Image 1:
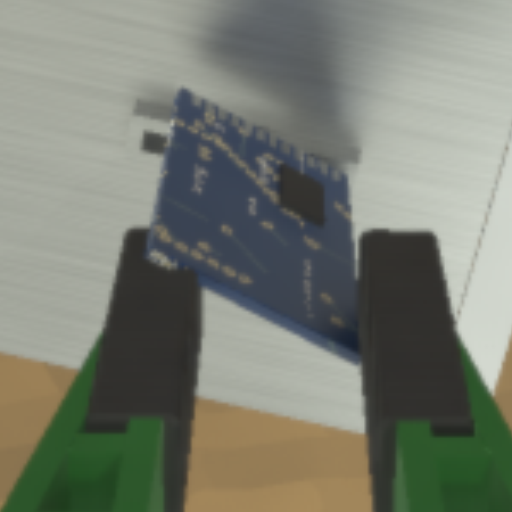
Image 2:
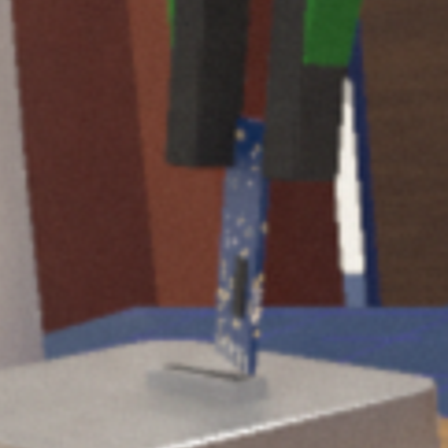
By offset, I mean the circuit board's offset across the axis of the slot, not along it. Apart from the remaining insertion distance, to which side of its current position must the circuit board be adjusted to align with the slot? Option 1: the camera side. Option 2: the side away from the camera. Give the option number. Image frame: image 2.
1
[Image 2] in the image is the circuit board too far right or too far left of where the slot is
too far right
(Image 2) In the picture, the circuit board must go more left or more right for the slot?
More left
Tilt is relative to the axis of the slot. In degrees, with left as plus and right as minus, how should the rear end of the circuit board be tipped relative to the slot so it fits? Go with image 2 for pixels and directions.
+9°
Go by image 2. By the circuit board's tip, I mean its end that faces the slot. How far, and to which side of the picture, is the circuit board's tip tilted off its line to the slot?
9° to the left
